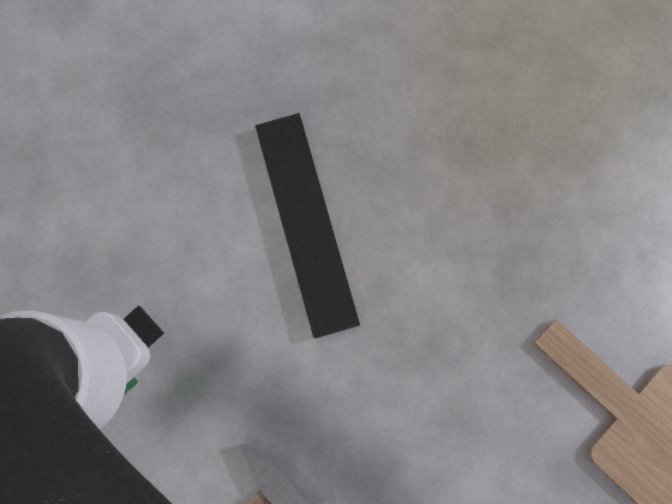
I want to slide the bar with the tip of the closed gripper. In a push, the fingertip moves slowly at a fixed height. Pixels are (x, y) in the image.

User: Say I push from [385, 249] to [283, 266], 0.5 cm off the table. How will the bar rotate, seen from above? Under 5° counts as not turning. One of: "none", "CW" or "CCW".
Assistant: CW

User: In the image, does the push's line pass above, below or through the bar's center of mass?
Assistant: Below it

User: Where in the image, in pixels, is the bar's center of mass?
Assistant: [307, 224]
